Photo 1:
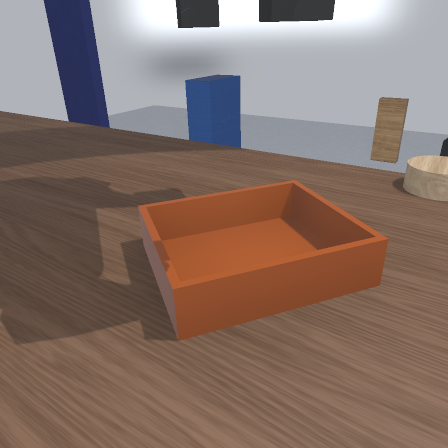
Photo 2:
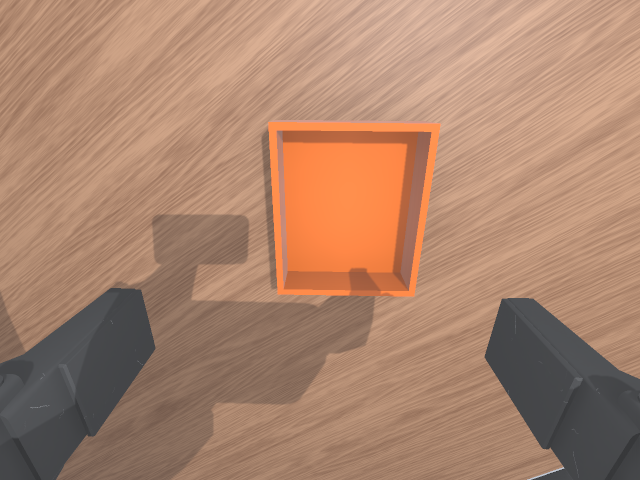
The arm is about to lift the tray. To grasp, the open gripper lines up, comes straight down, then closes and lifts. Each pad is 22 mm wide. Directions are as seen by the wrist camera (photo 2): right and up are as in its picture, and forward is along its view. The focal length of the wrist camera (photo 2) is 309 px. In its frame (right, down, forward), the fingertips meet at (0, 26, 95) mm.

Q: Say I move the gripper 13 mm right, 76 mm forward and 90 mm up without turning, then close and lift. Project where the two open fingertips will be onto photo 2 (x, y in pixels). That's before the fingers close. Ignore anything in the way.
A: (249, 121) and (439, 125)

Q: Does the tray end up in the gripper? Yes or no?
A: Yes

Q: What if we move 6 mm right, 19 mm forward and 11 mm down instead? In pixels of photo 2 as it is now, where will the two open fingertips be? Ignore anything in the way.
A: (193, 336) and (479, 343)

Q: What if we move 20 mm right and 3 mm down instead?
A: (214, 328) and (557, 336)

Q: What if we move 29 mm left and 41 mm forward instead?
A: (134, 295) and (373, 301)

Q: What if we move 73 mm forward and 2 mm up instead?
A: (223, 281) and (416, 285)

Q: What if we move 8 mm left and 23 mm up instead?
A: (123, 245) and (464, 253)

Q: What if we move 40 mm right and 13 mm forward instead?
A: (285, 310) and (586, 317)

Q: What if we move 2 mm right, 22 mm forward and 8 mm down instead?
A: (187, 325) and (464, 332)

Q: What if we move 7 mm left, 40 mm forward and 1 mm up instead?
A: (184, 294) and (425, 299)
